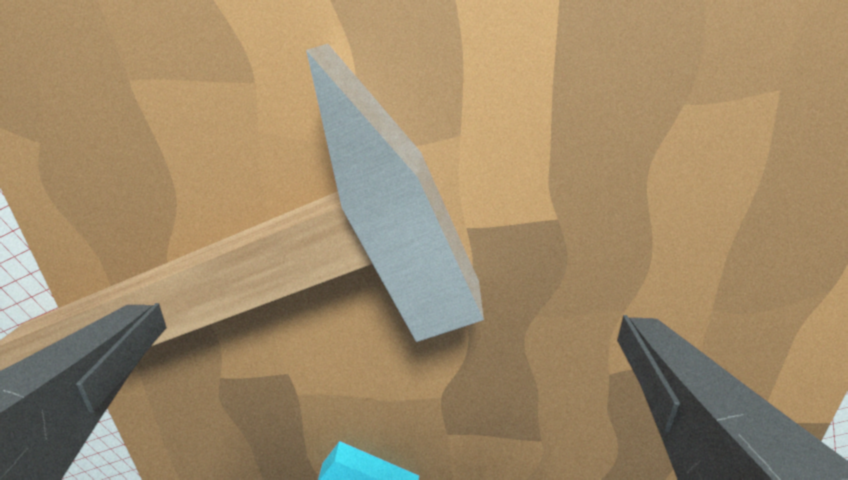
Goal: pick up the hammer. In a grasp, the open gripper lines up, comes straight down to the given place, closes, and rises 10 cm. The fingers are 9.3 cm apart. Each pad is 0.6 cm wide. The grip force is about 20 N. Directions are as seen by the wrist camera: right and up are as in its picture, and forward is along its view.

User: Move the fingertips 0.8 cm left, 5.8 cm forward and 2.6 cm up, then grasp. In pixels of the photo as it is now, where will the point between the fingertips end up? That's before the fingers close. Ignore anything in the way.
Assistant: [378, 212]

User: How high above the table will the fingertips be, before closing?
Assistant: 3.2 cm

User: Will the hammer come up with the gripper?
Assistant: No.

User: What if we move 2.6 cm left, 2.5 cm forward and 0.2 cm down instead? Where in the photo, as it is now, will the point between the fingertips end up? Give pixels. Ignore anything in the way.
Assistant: [295, 310]

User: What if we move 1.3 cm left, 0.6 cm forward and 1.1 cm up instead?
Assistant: [329, 266]

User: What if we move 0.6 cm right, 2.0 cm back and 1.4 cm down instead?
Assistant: [413, 431]

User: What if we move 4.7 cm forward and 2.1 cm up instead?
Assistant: [399, 224]

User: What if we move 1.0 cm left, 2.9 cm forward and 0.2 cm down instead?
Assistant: [360, 308]

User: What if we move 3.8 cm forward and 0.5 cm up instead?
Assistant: [398, 279]

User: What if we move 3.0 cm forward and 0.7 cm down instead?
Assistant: [396, 327]
